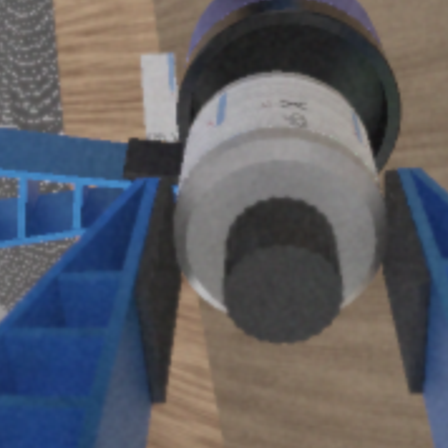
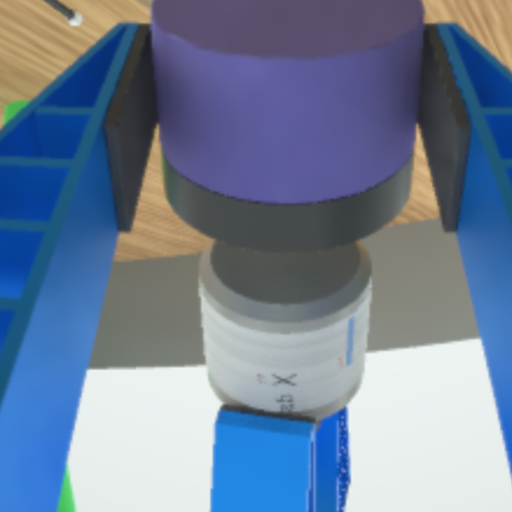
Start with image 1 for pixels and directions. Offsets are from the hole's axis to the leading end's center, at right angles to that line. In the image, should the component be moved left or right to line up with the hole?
Right
